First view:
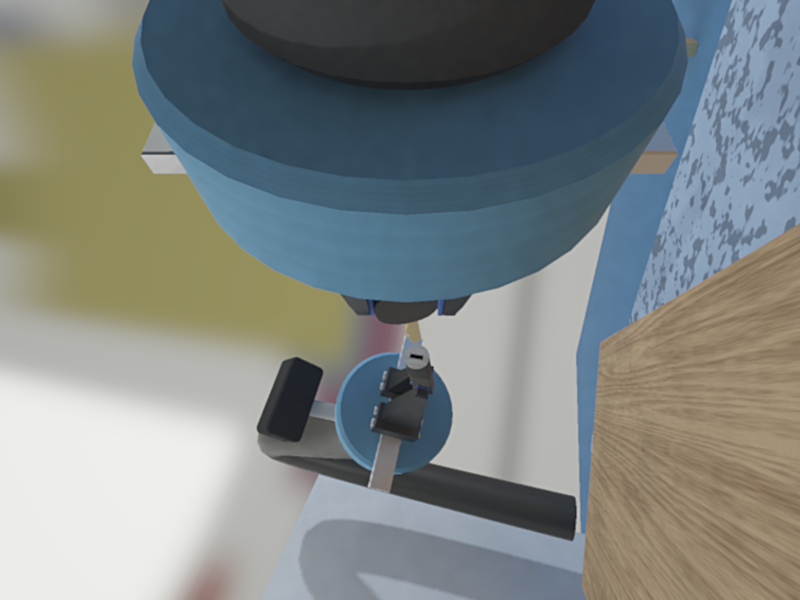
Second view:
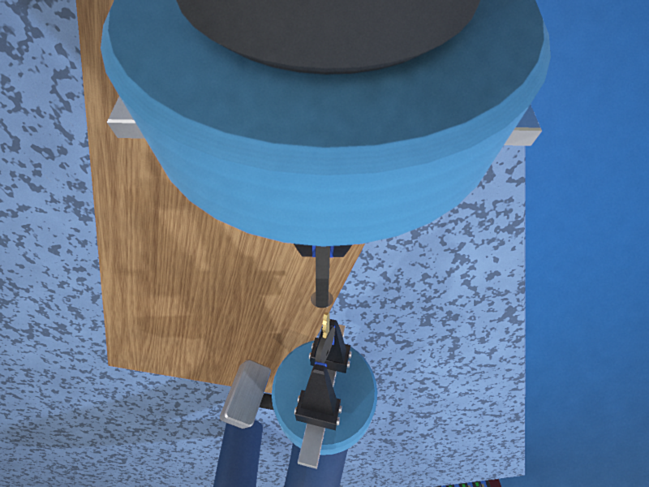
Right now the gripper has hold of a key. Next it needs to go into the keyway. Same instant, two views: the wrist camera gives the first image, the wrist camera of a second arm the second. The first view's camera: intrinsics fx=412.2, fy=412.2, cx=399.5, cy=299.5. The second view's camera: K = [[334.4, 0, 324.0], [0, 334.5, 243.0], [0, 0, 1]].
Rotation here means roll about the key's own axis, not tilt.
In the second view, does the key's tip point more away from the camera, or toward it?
toward
